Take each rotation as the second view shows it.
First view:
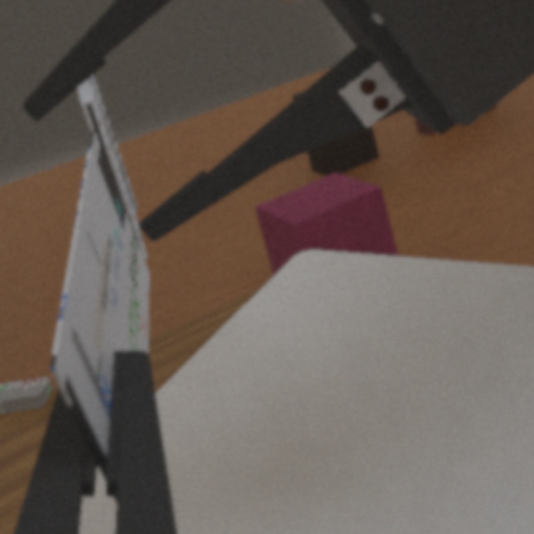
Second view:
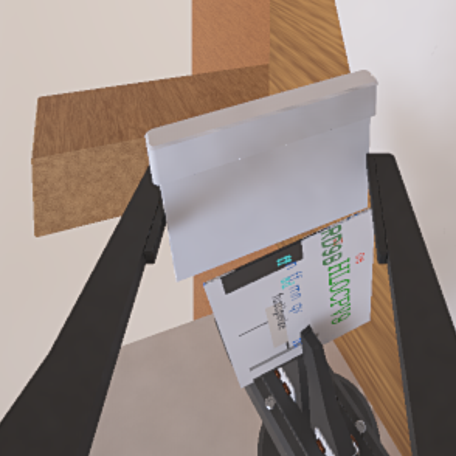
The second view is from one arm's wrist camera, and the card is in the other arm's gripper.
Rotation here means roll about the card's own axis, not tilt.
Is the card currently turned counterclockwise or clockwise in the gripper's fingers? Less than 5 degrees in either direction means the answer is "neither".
clockwise
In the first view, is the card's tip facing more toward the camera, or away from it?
away
